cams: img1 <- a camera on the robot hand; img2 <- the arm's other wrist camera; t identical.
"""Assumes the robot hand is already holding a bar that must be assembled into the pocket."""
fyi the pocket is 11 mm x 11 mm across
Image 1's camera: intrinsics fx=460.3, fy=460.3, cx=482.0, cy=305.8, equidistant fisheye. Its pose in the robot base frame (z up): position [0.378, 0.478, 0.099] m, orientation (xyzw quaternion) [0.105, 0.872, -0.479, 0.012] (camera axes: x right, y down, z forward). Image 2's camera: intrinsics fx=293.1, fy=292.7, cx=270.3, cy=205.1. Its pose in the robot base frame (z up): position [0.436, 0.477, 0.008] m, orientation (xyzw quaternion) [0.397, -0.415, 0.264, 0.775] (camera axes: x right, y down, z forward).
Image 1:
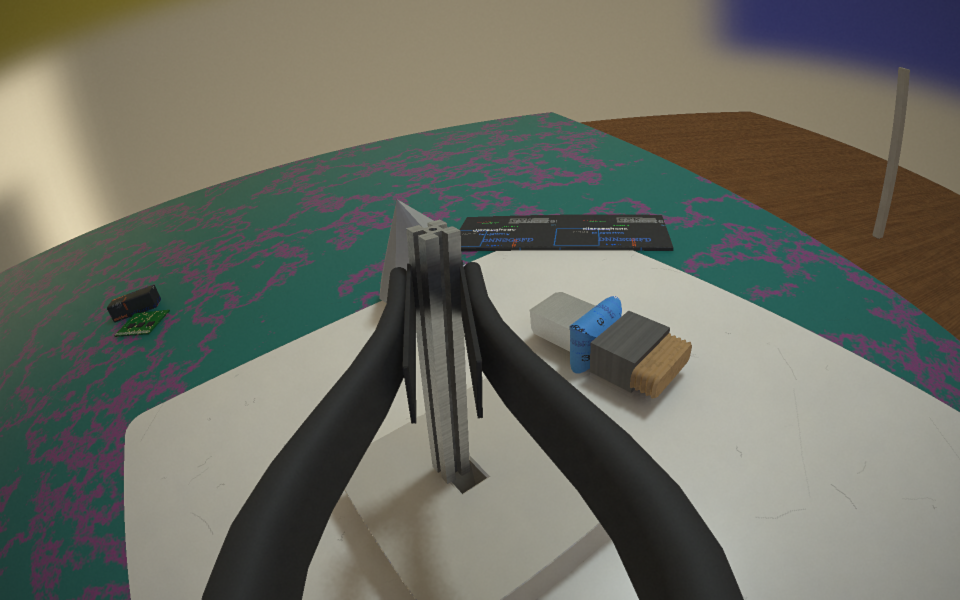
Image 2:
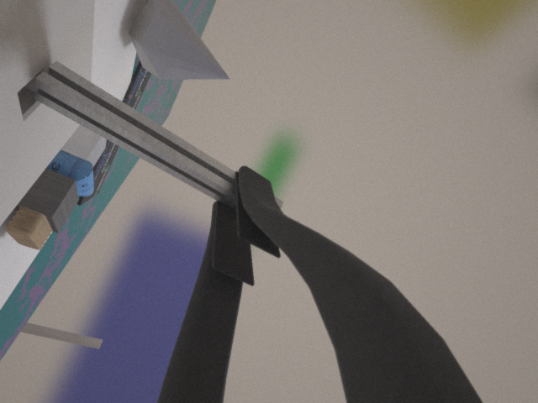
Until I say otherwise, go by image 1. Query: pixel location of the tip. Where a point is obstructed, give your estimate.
(451, 469)
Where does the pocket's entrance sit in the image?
(465, 475)
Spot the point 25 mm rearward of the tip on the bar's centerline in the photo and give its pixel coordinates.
(447, 422)
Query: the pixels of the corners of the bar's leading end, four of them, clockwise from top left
(432, 466), (455, 455), (470, 471), (447, 484)
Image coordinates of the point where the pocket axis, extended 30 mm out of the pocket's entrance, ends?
(451, 420)
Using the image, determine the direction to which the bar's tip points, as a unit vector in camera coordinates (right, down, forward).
[0.01, 0.85, 0.52]
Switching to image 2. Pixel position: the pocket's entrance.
(33, 95)
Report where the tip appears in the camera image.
(45, 80)
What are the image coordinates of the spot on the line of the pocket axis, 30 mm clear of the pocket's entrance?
(130, 140)
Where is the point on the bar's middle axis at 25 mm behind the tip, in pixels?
(123, 125)
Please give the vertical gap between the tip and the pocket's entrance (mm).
0.9
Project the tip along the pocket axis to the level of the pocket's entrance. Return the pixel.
(42, 78)
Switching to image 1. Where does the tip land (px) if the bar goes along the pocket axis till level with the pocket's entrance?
(451, 470)
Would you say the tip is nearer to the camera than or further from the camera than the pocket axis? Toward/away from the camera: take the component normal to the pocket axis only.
further
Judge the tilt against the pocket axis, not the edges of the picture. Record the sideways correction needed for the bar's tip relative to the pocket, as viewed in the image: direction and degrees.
Right, 7°
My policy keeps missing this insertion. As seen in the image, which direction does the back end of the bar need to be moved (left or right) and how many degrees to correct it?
Left, 7 degrees
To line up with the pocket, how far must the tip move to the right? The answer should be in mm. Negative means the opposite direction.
4.6
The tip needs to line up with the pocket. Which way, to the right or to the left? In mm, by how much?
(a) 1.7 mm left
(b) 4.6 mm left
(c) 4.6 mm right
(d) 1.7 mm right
c
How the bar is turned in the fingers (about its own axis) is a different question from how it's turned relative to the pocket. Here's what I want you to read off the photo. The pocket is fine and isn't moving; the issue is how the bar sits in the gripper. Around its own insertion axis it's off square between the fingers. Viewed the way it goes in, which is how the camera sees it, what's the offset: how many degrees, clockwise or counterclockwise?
29 degrees counterclockwise
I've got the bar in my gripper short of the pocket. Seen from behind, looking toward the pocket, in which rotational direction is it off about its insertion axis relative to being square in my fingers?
Counter-clockwise
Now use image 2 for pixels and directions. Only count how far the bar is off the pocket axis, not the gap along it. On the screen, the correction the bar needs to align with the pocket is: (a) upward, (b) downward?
(b) downward
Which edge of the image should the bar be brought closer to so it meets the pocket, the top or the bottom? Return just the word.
bottom
